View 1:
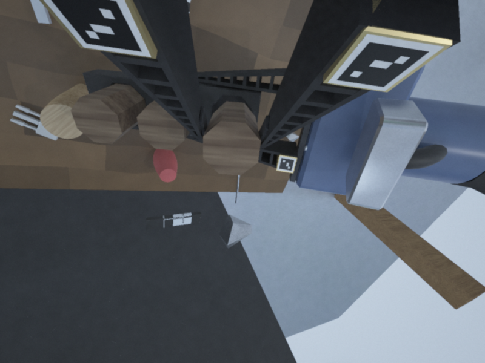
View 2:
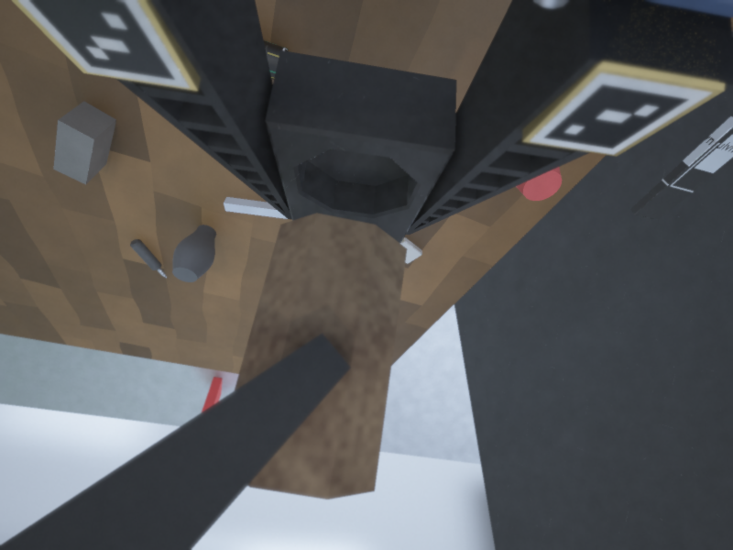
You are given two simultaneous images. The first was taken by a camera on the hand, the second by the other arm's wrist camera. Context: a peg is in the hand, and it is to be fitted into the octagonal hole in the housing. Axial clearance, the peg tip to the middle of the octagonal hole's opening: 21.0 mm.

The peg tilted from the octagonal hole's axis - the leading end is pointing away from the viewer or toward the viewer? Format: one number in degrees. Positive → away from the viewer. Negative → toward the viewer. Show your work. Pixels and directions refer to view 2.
Leading end at (343,247)
50 mm back along its center line: (304,439)
If it were straight, that would be at (320,438)
The difference has a component of 2.7 px toward the viewer
At about 0.95 px/mm, that's 2.7 / 0.95 = 2.8 mm
Its tail end leans asin(2.8 / 50) = 3° that way, so its leading end points away from the viewer
So: 3

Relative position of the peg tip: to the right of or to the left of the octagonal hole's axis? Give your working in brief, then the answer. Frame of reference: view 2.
Leading end at (343,247), octagonal hole at (356,189)
Gap along the axis ≈ 21.0 mm
Pushed straight in, it lands at (351,182)
Its miss has a component of 5.5 px to the left
Scale that way ≈ 3.25 px/mm
Offset = 5.5 / 3.25 = 1.7 mm
So: left

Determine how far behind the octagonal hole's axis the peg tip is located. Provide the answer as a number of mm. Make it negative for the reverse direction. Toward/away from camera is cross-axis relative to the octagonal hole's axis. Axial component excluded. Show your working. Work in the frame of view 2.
View 2: leading end at (343,247), octagonal hole at (356,189)
View 1: leading end at (233,123), octagonal hole at (231,116)
Let g be the gap along the axis, d the offset away from view 2's camera, and s the offset to the right in view 2
s ≈ -1.7 mm
In view 2 it looks 16.2 mm out along the axis: 0.87 g + 0.5 d = 16.2
In view 1 it looks 3.6 mm across the axis (right is positive): -0.97 d + 0.23 s = 3.6
Solving: g = 21.0 mm, d = -4.1 mm
So: -4.1
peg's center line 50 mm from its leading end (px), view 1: (231,146)
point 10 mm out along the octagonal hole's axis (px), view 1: (230,120)
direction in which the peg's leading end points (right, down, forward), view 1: [-0.01, -0.51, 0.86]
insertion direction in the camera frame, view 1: [0.06, -0.57, 0.82]
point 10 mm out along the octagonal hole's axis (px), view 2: (352,218)
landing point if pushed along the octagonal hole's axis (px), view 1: (235,115)
